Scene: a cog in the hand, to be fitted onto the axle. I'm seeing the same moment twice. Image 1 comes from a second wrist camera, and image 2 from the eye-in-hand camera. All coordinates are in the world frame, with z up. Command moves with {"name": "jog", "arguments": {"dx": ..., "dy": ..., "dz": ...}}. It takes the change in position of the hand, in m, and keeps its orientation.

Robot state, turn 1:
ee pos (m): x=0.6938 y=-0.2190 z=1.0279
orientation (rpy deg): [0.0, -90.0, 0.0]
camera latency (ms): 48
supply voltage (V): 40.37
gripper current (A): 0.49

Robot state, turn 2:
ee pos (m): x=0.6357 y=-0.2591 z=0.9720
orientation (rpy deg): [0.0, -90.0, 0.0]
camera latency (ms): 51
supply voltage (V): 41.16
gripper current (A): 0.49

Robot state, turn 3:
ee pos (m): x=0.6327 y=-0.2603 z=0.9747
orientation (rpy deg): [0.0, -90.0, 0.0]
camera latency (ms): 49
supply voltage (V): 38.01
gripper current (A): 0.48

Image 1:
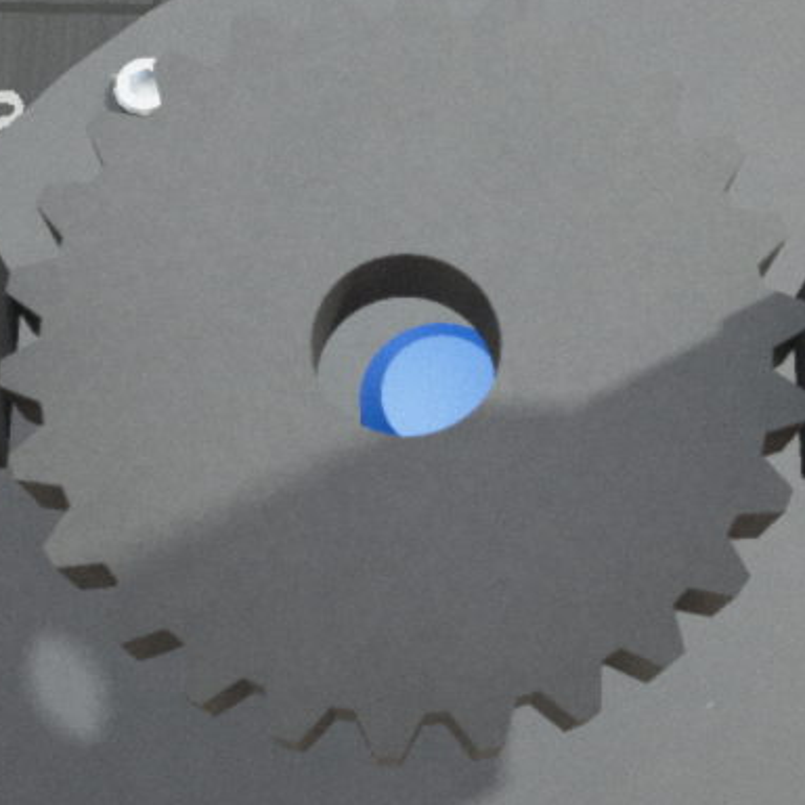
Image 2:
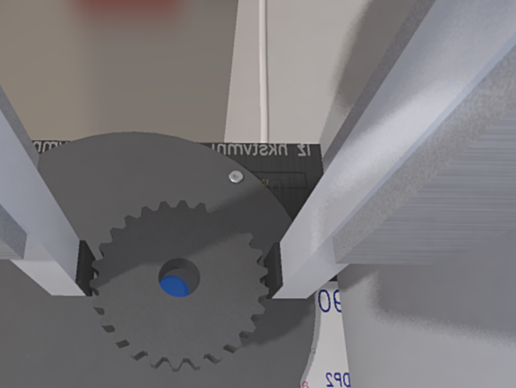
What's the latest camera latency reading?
49 ms
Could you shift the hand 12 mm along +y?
{"name": "jog", "arguments": {"dx": 0.0000, "dy": 0.0120, "dz": 0.0000}}
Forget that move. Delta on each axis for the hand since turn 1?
x=-0.0611 y=-0.0413 z=-0.0532
